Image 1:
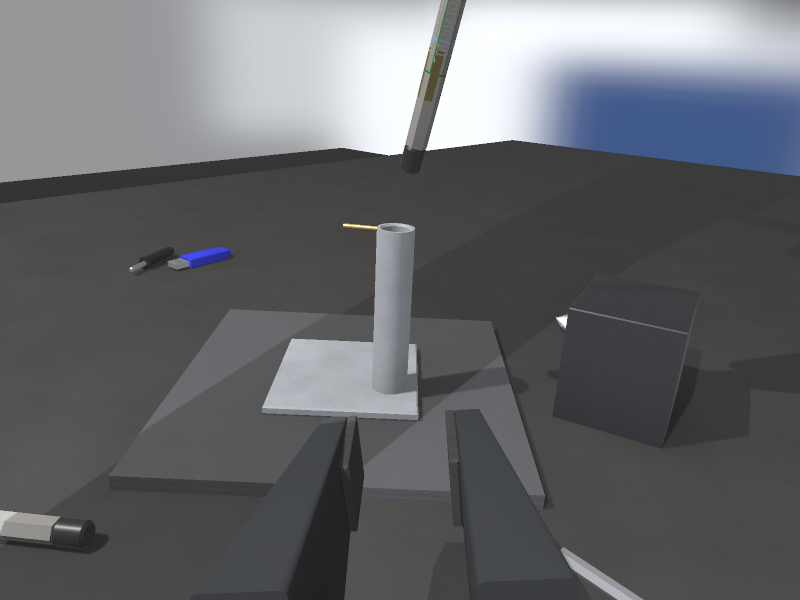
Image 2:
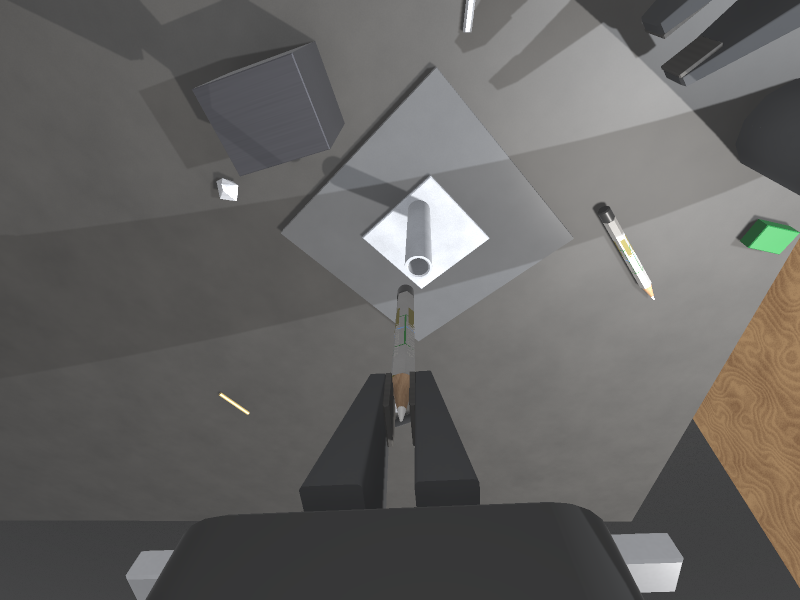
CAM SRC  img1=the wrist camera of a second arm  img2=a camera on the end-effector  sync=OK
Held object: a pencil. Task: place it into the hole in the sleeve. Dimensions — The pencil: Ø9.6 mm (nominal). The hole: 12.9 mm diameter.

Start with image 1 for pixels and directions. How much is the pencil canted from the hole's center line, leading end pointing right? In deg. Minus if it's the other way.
-11.1
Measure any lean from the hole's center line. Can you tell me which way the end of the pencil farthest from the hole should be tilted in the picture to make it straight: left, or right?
Left
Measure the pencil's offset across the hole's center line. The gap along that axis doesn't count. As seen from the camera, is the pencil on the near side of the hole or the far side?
far
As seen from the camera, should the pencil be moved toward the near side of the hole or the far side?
near
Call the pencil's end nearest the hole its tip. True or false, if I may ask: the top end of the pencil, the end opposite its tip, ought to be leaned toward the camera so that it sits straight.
False
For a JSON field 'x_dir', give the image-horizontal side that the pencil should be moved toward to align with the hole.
left
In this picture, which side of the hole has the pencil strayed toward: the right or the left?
It has strayed toward the right.
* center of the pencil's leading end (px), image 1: [409, 170]
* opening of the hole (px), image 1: [396, 227]
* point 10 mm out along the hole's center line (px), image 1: [396, 206]
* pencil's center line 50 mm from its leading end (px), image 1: [439, 56]
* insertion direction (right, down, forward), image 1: [-0.04, 0.93, 0.36]
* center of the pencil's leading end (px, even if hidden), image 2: [405, 291]
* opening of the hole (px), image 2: [418, 267]
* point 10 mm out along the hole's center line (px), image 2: [418, 276]
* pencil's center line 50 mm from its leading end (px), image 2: [404, 329]
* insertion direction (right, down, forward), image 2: [0.04, -0.62, 0.78]
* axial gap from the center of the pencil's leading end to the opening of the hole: 25 mm
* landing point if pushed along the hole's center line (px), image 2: [406, 267]
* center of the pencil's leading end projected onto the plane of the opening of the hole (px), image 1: [407, 225]
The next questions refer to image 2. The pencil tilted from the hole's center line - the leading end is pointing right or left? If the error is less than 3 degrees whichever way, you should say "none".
none
